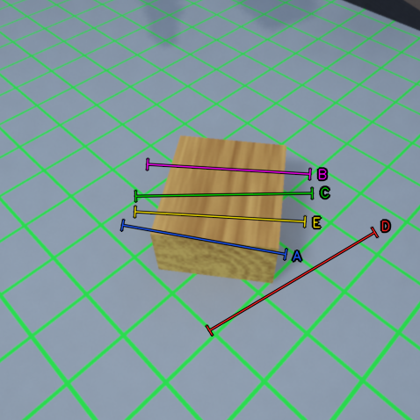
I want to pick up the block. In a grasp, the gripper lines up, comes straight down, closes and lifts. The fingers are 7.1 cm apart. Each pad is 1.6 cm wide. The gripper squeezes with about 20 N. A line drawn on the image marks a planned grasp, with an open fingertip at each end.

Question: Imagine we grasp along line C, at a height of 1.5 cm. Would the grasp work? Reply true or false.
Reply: true
